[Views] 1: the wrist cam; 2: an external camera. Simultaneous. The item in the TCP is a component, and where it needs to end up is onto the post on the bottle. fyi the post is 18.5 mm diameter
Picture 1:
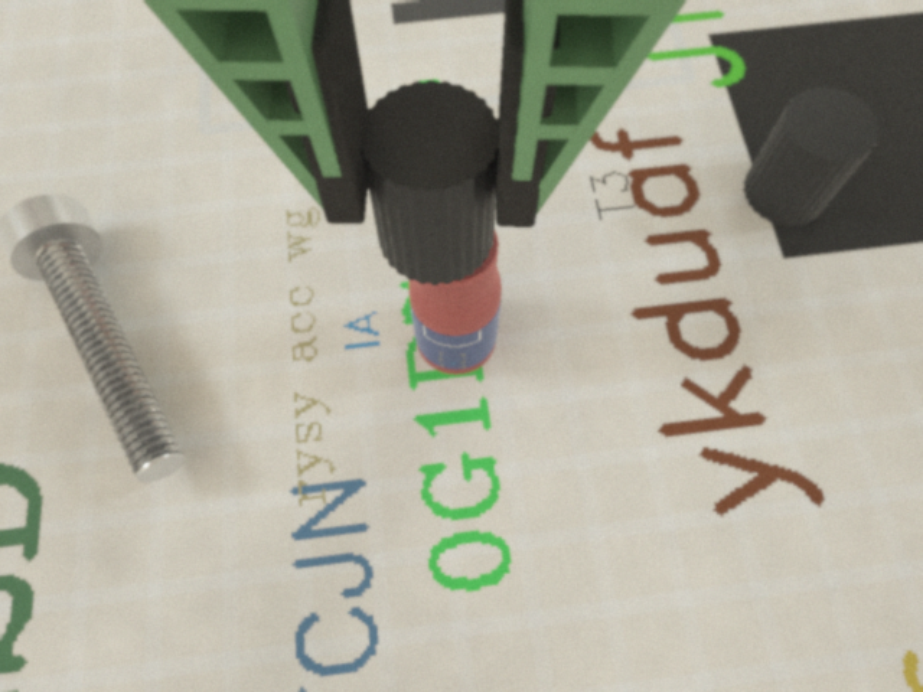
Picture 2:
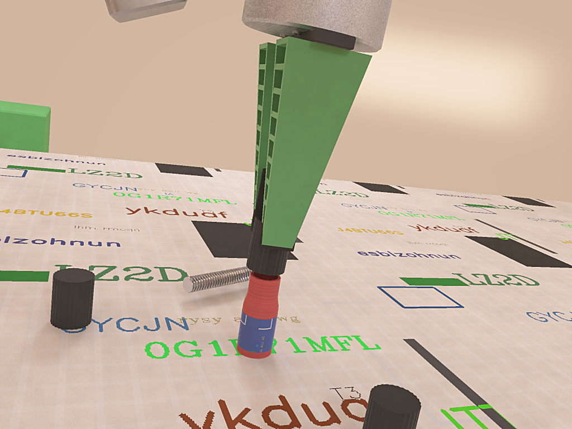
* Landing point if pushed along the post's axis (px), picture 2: (264, 273)
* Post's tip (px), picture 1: (454, 243)
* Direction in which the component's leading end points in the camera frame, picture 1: [0.01, 0.42, 0.91]
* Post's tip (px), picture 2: (265, 275)
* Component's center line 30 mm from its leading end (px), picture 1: (430, 134)
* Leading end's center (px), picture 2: (265, 268)
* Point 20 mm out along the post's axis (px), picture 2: (270, 243)
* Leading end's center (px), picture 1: (436, 234)
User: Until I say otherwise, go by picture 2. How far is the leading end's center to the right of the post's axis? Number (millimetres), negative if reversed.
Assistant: -1
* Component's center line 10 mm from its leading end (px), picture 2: (268, 252)
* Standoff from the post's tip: 3 mm
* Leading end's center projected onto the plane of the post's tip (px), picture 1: (436, 243)
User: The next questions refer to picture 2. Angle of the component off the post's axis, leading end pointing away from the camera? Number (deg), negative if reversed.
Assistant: -1
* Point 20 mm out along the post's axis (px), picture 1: (452, 186)
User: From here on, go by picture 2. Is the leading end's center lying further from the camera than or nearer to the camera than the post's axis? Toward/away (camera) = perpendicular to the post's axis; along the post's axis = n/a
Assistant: Further
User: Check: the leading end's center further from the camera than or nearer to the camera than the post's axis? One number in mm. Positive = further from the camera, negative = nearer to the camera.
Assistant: +4
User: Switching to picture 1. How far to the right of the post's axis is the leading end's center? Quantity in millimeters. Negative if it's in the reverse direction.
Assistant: -4
